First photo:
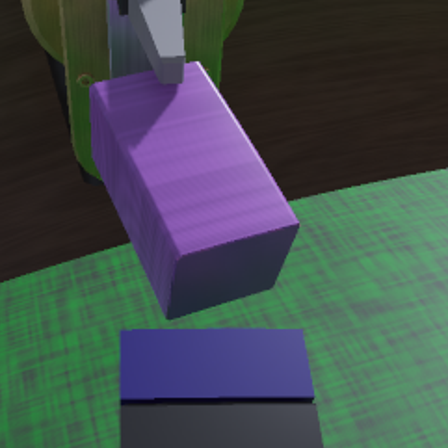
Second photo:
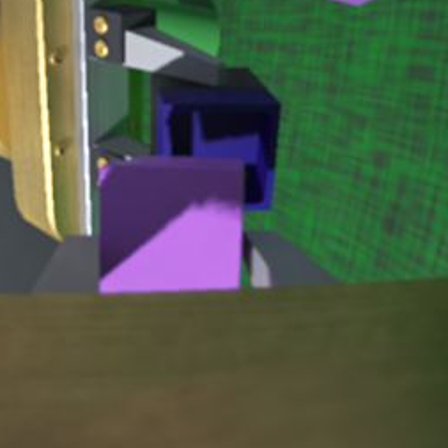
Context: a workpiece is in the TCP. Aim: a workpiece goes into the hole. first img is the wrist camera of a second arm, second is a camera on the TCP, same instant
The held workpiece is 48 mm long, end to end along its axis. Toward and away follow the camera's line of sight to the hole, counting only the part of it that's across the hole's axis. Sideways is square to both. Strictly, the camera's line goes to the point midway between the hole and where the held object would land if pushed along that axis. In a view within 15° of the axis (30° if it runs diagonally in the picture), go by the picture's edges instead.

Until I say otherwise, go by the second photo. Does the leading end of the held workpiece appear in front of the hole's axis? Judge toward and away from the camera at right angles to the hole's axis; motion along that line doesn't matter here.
No
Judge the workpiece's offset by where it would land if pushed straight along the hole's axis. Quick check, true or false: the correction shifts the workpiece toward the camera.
True
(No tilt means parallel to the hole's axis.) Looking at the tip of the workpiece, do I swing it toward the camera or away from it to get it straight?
Toward
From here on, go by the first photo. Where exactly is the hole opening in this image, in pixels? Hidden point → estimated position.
x=205, y=380
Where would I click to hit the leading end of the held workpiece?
x=230, y=275
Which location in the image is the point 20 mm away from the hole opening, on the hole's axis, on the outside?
x=198, y=302
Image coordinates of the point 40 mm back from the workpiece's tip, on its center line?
x=156, y=133
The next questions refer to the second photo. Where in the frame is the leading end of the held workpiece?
x=191, y=208
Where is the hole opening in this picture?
x=220, y=159
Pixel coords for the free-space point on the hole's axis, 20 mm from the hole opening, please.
x=234, y=190
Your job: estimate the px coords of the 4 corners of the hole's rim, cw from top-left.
x=171, y=112, x=273, y=112, x=264, y=203, x=169, y=205
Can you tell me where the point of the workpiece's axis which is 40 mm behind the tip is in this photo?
x=174, y=232
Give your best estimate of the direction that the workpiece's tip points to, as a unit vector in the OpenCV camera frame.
[0.21, -0.13, 0.97]
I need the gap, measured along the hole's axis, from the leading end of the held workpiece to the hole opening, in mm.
18.1 mm
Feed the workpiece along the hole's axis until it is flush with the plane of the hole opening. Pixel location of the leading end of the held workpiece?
x=182, y=178
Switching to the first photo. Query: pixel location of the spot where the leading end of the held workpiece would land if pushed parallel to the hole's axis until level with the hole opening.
x=240, y=347
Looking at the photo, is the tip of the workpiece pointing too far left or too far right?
It's pointing too far right.
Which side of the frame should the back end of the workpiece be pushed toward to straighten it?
Right
